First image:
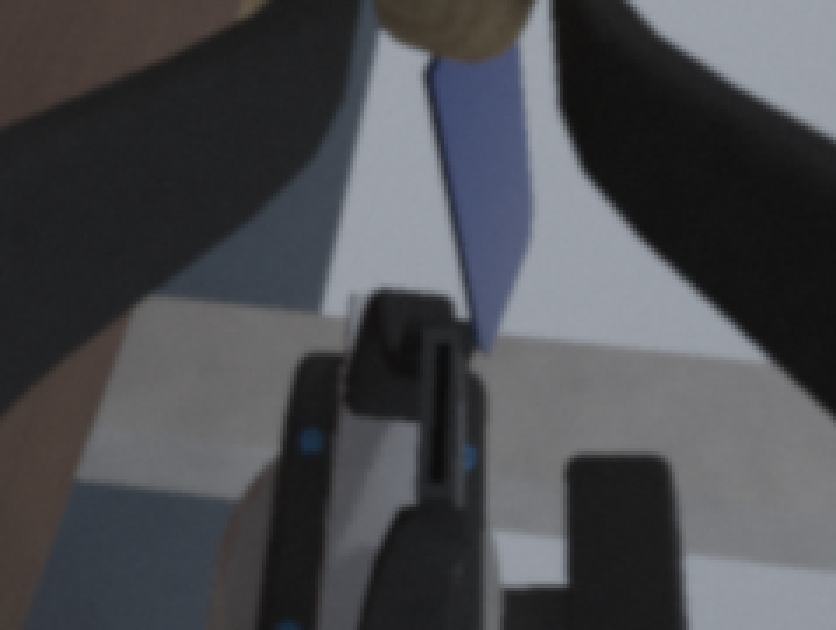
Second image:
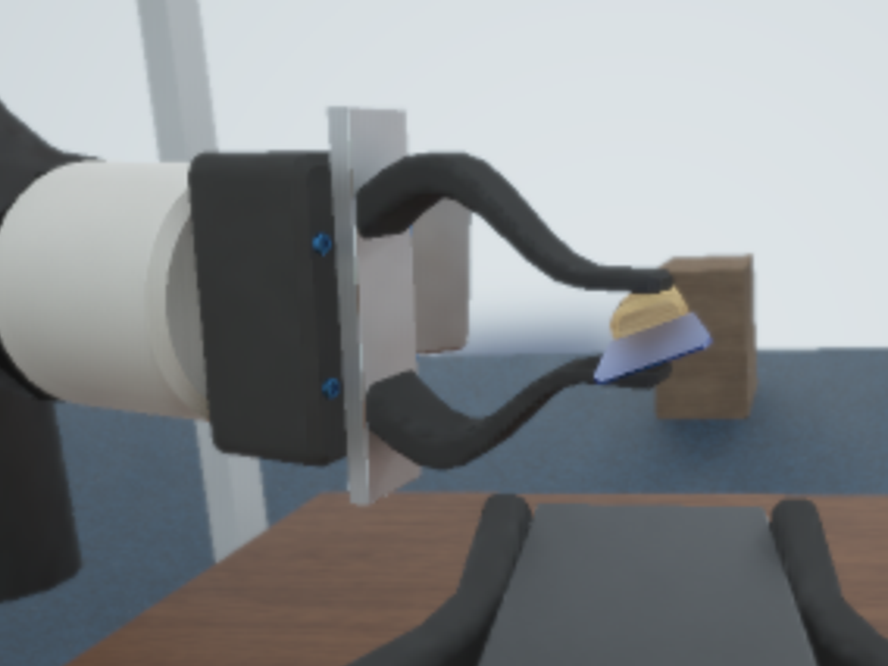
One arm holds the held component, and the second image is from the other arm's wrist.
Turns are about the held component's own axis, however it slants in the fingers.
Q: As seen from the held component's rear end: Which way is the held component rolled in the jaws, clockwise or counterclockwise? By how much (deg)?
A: 20° clockwise
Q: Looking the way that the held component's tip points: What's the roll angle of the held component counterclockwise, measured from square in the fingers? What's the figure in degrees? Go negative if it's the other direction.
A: -20
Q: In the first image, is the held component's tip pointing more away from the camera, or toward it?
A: away
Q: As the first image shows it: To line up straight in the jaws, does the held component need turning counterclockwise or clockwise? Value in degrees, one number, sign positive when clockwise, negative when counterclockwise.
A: -20
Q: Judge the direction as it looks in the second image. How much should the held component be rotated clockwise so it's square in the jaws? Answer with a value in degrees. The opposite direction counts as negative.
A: 20
